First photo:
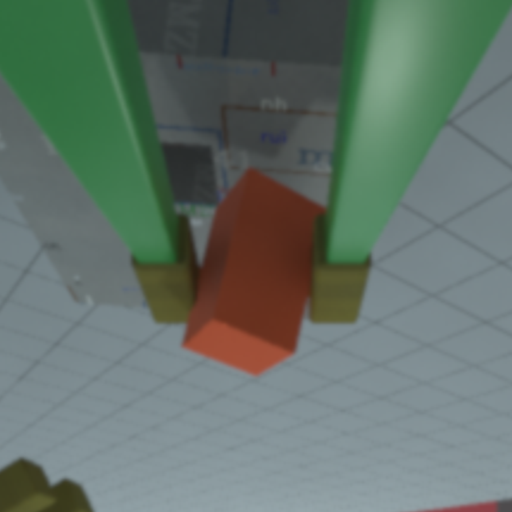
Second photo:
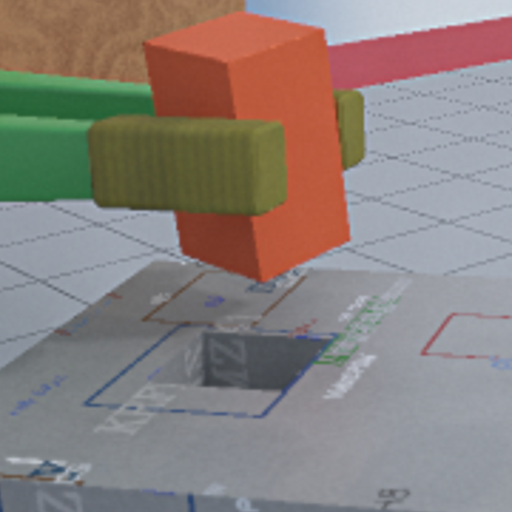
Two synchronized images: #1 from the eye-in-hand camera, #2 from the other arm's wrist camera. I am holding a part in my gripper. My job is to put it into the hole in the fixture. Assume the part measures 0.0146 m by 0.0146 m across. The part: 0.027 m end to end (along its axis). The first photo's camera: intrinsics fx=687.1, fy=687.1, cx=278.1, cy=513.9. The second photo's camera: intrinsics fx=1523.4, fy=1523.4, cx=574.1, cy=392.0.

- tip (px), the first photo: (269, 208)
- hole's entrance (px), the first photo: (171, 174)
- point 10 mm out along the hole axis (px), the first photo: (165, 224)
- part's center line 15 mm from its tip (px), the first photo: (251, 287)
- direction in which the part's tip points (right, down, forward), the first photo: [0.20, -0.96, 0.18]
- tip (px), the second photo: (266, 248)
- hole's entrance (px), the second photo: (240, 360)
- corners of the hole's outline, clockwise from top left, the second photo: (142, 382), (202, 331), (331, 338), (282, 391)
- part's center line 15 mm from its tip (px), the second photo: (248, 131)
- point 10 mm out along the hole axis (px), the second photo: (231, 276)
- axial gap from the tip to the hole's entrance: 0.74 cm
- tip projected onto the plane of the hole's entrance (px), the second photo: (272, 305)
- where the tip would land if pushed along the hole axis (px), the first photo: (272, 169)
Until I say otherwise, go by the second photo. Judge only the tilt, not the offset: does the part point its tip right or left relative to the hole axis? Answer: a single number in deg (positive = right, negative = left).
3
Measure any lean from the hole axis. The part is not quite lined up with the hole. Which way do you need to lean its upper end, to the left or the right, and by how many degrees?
To the right, 3°
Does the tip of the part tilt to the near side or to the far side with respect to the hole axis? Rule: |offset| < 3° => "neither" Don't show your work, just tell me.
far side
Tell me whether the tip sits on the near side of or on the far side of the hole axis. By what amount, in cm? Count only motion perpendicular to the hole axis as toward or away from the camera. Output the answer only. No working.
1.80 cm to the far side
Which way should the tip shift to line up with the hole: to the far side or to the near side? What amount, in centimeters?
1.80 cm to the near side
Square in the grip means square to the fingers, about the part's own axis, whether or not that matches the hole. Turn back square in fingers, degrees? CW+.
-28°
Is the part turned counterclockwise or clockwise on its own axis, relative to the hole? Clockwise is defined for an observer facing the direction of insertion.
clockwise
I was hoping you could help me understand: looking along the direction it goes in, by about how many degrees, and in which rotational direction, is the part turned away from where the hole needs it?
28° clockwise
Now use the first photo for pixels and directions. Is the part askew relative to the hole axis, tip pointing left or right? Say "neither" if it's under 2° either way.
right
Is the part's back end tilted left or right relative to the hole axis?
left
